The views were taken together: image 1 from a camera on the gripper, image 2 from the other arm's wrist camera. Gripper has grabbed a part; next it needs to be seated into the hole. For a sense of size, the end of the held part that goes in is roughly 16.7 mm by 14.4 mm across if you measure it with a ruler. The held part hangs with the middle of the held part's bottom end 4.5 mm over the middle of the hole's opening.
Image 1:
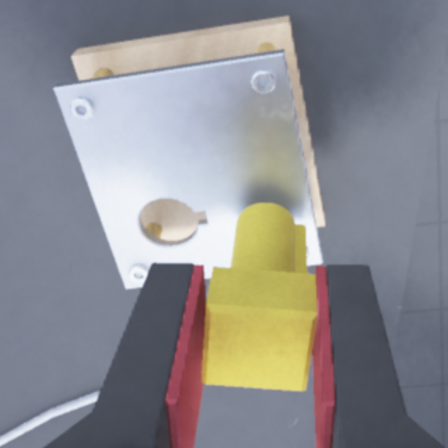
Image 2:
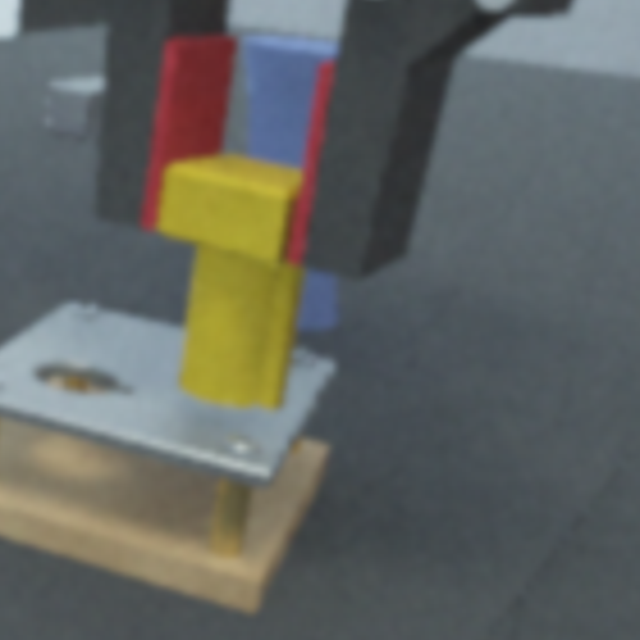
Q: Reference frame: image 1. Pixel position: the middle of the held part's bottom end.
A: (265, 227)
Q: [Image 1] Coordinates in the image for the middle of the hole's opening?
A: (168, 223)
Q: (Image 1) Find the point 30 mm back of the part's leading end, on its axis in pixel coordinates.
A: (259, 327)
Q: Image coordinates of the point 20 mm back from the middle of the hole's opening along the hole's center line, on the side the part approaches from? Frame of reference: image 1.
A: (150, 282)
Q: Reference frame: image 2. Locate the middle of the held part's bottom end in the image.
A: (223, 390)
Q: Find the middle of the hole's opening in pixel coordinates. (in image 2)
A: (77, 377)
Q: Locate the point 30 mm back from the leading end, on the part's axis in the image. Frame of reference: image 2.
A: (251, 208)
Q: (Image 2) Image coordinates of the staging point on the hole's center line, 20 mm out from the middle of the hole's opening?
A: (92, 264)
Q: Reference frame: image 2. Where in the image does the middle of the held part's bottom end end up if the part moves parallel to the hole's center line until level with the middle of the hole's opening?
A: (219, 416)
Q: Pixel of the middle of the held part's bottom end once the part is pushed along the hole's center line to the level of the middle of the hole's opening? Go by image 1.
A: (266, 215)
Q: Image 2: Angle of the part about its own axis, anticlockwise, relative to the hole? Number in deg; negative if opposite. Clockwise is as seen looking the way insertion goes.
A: -15
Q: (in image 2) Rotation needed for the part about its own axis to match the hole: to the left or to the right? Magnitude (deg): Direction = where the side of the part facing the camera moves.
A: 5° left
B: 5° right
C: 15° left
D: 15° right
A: D
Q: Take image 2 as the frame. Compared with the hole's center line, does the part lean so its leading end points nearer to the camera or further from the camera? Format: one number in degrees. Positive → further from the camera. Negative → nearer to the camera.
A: 0
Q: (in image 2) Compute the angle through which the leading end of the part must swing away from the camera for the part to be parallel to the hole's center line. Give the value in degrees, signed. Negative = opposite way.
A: 0
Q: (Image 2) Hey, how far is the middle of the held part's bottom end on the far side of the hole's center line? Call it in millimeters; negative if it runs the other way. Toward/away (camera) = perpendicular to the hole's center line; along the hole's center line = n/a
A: -7.4
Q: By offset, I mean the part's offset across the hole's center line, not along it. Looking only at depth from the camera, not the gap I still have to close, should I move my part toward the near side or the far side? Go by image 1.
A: Toward the far side.
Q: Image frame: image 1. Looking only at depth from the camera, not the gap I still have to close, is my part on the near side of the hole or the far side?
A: It's on the near side.
